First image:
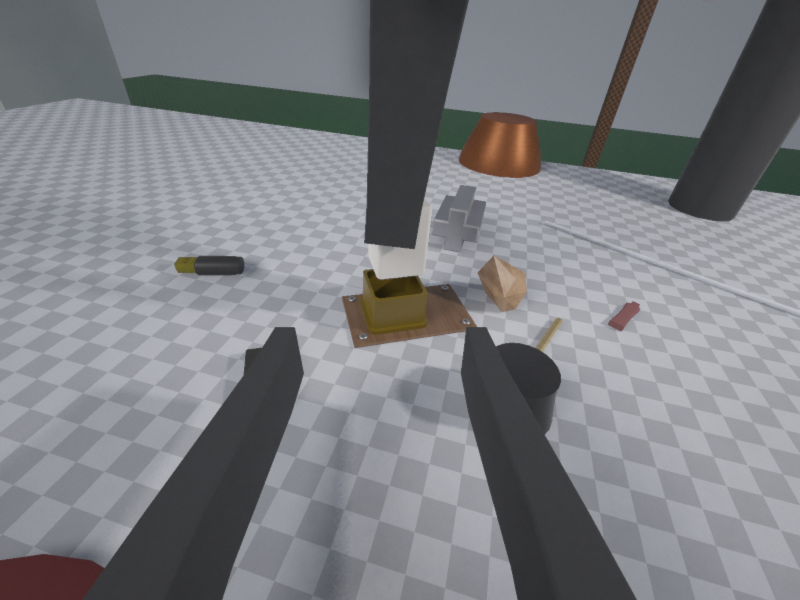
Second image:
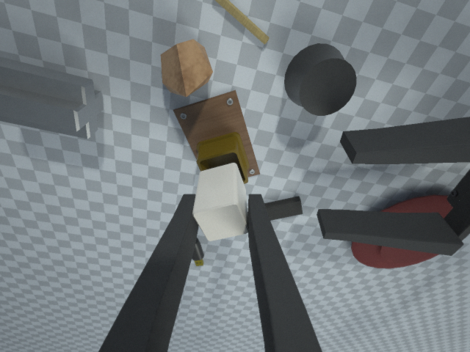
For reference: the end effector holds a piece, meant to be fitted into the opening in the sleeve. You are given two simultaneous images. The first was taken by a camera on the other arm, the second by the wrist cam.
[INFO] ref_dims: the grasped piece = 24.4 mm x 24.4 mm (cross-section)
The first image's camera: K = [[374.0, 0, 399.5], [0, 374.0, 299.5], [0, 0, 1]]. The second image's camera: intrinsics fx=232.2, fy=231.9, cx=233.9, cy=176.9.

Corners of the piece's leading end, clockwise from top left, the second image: (200, 171), (235, 162), (244, 190), (212, 197)
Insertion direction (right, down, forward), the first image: [-0.06, 0.79, 0.61]
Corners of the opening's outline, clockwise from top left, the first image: (365, 271), (410, 266), (424, 293), (376, 298)
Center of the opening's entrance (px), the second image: (223, 171)
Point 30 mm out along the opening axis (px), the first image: (397, 230)
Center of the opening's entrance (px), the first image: (394, 281)
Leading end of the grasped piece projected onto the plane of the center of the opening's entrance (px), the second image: (223, 171)
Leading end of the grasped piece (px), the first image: (395, 265)
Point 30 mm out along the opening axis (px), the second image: (222, 202)
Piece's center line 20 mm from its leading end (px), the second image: (222, 202)
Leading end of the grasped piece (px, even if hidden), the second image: (223, 181)
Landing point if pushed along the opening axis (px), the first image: (394, 282)
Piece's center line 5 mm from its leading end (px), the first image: (396, 256)
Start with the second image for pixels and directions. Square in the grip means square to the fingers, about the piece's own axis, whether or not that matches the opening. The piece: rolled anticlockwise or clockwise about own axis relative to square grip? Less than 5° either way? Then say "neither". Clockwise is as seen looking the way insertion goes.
Anticlockwise
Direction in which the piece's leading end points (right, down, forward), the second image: [-0.02, -0.60, 0.80]
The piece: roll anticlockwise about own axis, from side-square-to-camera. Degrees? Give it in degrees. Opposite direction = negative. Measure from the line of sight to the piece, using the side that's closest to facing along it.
20
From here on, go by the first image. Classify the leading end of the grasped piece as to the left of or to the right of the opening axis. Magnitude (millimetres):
0.1 mm right
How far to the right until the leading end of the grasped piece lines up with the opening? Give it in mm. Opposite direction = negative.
-0.1
